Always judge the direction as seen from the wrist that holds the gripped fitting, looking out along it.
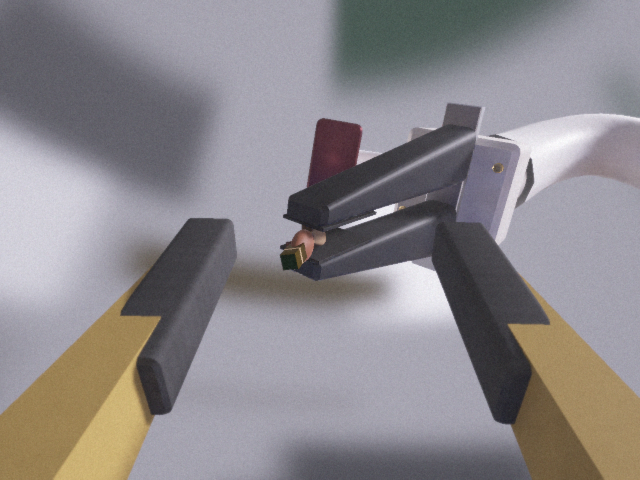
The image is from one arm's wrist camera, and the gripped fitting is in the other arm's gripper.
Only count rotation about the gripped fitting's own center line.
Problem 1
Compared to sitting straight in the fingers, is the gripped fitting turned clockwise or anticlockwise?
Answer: clockwise
